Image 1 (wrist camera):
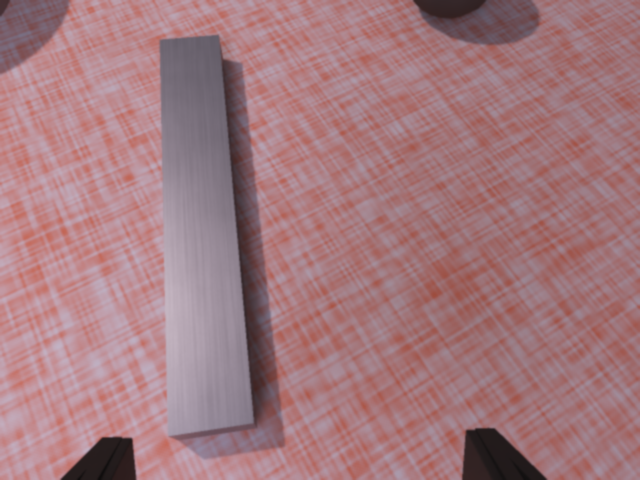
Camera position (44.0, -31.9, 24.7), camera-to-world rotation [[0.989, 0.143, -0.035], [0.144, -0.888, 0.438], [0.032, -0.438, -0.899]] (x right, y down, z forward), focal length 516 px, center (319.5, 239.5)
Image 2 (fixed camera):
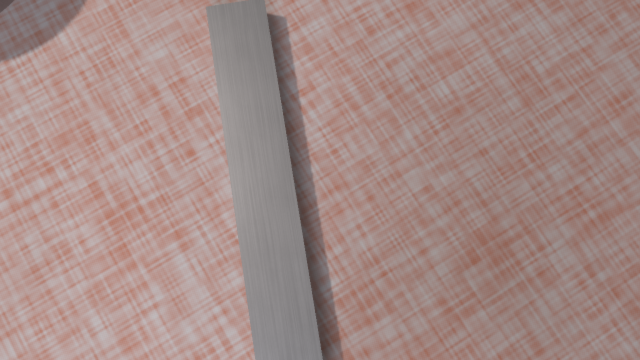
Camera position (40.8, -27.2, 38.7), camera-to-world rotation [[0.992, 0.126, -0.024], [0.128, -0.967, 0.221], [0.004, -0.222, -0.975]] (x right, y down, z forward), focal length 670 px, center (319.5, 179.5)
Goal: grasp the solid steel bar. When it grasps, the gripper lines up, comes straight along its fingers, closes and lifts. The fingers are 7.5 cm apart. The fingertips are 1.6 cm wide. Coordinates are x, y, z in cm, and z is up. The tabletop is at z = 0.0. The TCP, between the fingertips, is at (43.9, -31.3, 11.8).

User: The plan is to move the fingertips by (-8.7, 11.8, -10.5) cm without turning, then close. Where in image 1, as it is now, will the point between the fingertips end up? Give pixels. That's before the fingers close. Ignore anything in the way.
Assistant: (172, 201)

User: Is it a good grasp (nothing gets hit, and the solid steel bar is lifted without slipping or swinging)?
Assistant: Yes.
